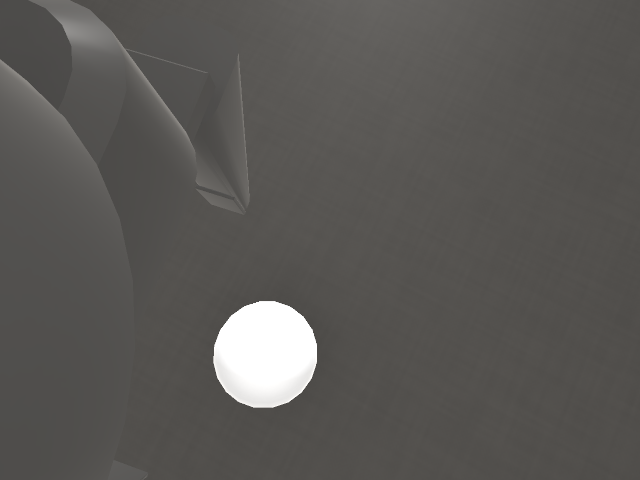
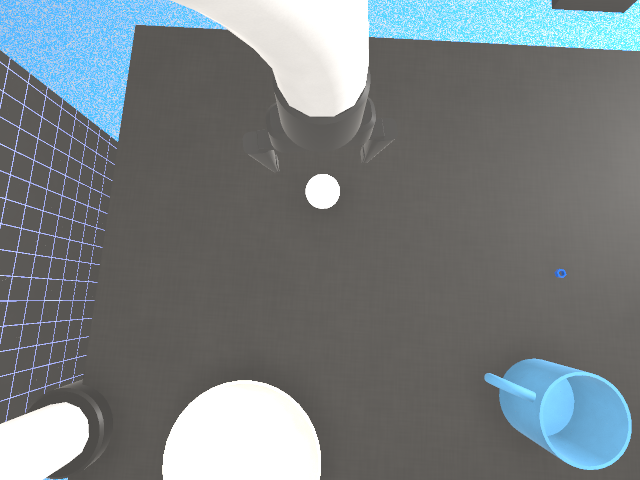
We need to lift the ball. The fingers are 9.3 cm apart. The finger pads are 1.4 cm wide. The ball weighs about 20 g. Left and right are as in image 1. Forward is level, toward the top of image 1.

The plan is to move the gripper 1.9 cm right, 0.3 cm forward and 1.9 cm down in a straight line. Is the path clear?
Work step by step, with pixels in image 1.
Path of the gripper's tip: (181, 330) to (244, 321)
Height above the table: 3.7 cm to 1.9 cm
Nothing is in the way.
Answer: Yes
